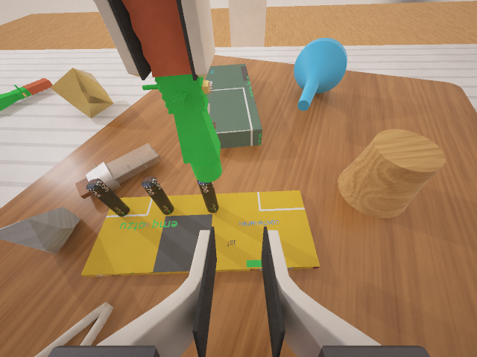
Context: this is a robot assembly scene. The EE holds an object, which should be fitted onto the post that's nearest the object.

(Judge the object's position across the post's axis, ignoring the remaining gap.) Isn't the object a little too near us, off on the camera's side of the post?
Yes

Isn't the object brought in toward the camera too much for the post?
Yes

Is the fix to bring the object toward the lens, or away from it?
Away from the lens, 2.1 mm.

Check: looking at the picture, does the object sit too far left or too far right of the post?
Too far right

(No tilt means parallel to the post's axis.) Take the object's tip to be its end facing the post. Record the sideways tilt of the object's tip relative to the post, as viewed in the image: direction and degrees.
Right, 1.6°

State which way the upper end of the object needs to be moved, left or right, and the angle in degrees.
Right, 1.6 degrees
